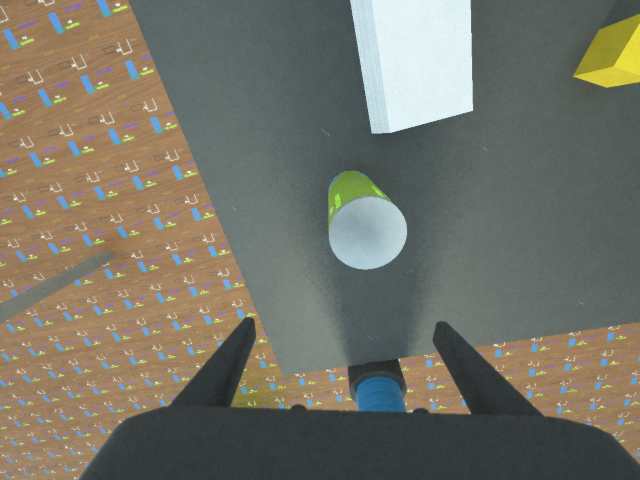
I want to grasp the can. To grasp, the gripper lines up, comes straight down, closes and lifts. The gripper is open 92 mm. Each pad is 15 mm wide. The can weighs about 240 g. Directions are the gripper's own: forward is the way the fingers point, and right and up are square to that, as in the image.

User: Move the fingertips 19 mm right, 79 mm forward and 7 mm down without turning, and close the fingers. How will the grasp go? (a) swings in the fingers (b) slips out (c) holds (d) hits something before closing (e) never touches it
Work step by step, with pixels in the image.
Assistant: Open fingertips: (304, 267) and (418, 269)
Their height above the table: 114 mm
Way in: clear.
Between the pads: nothing. They close 3 mm to the side of it.
Answer: e

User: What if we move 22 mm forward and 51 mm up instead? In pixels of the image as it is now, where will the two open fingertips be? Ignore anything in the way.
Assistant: (257, 221) and (435, 223)

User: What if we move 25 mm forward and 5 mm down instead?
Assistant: (266, 305) and (416, 308)

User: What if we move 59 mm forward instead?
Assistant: (276, 270) and (402, 272)

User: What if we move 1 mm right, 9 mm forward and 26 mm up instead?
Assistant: (257, 276) and (438, 279)

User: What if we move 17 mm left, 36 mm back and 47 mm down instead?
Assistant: (207, 463) and (408, 470)

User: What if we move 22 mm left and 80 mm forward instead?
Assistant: (254, 257) and (367, 259)

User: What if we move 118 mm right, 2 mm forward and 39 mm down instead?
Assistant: (465, 382) and (630, 386)
